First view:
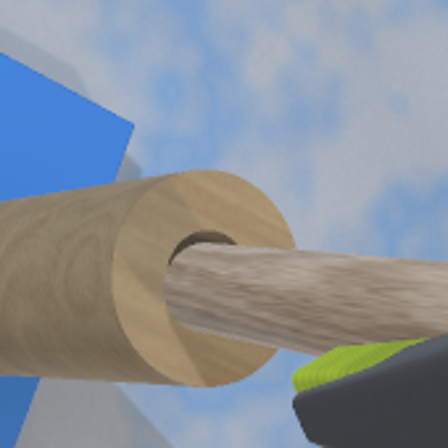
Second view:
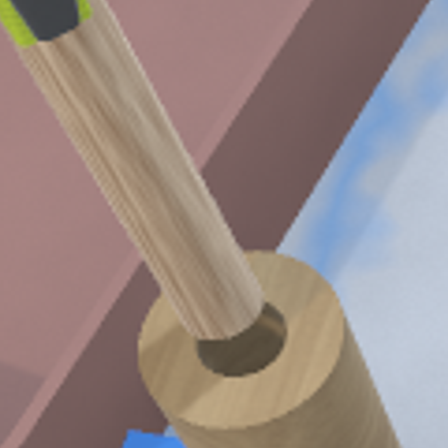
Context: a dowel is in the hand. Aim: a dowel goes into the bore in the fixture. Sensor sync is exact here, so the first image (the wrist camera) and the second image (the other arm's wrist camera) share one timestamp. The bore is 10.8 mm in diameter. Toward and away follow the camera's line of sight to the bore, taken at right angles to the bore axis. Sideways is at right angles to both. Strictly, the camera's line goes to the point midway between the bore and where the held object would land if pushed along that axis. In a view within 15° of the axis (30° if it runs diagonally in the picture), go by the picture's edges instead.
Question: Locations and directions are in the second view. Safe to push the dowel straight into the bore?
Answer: No. Tilt the dowel's tail end 9° toward the camera, pivoting on its tip. Shift the dowel 2.6 mm toward the camera. Then push it straight in.
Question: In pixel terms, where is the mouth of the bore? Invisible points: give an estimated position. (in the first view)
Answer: (208, 278)
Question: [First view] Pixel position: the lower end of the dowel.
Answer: (205, 287)
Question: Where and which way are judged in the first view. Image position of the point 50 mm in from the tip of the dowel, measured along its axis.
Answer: (423, 319)
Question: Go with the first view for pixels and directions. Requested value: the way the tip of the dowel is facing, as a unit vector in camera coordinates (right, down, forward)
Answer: [-0.36, -0.14, 0.92]
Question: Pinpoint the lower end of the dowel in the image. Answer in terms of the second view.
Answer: (223, 307)
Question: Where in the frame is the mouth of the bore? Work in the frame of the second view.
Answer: (241, 337)
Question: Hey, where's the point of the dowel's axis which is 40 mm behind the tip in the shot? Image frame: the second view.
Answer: (79, 57)
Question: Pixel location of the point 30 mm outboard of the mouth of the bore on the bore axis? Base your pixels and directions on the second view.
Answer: (163, 190)
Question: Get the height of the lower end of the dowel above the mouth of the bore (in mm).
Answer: 3.4 mm
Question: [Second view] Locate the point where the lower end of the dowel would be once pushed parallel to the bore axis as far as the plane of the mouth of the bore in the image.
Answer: (230, 322)
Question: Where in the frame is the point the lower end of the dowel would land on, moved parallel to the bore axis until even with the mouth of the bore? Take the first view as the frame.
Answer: (190, 288)
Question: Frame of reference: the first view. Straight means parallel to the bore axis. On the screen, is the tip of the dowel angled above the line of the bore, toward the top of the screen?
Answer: Yes
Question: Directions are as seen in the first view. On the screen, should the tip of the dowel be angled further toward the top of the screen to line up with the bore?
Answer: No
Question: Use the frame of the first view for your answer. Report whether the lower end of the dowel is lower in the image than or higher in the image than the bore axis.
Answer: Lower
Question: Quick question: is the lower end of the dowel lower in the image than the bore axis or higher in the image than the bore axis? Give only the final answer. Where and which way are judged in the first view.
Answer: Lower
